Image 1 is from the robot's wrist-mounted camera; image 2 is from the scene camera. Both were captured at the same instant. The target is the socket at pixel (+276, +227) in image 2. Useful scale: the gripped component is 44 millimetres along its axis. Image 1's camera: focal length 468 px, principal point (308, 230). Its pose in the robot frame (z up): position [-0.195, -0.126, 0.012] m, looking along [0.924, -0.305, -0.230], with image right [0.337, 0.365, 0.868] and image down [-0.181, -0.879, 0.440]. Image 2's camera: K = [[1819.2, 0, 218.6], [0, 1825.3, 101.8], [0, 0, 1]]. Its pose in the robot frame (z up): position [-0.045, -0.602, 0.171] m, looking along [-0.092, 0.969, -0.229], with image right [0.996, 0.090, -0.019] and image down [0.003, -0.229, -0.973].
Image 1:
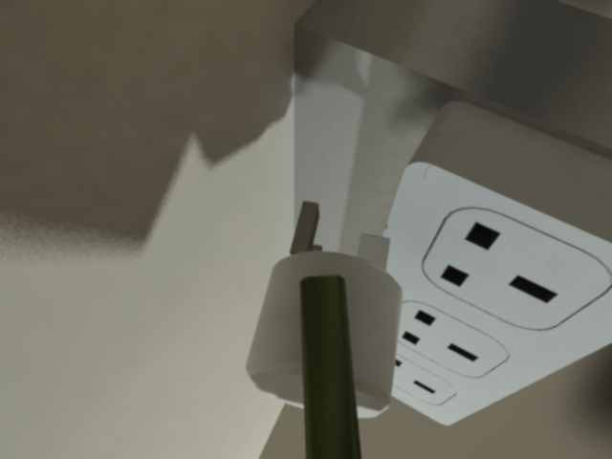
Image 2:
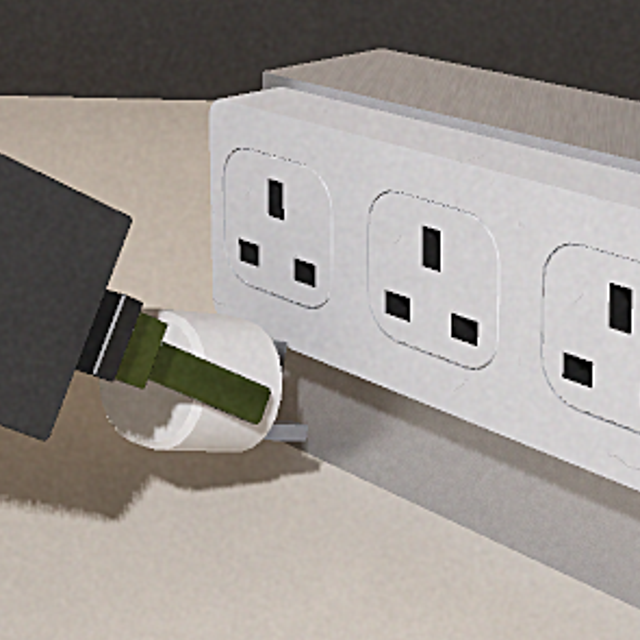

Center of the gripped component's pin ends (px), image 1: (348, 234)
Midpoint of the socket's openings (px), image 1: (503, 275)
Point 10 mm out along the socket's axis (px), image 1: (490, 307)
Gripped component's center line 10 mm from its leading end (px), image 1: (341, 266)
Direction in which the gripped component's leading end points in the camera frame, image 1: [0.21, -0.84, 0.49]
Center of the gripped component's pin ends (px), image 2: (276, 385)
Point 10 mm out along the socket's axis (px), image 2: (246, 235)
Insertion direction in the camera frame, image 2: [0.78, -0.16, 0.61]
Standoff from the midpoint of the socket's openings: 6 mm
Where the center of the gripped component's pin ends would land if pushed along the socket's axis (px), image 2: (293, 379)
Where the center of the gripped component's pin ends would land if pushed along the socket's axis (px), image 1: (357, 218)
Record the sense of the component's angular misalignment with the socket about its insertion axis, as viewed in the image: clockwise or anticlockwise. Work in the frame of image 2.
anticlockwise
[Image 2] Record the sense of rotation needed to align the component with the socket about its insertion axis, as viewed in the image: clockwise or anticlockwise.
clockwise
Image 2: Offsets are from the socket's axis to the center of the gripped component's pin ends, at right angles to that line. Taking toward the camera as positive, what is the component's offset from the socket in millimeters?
-11 mm
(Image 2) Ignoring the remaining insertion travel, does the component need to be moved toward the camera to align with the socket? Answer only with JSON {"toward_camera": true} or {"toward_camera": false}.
{"toward_camera": true}
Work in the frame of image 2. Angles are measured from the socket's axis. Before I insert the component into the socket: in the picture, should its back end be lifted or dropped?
Dropped
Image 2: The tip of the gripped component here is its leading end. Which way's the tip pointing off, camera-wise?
Away from the camera.
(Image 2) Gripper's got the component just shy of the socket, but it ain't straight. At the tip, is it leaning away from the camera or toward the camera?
Away
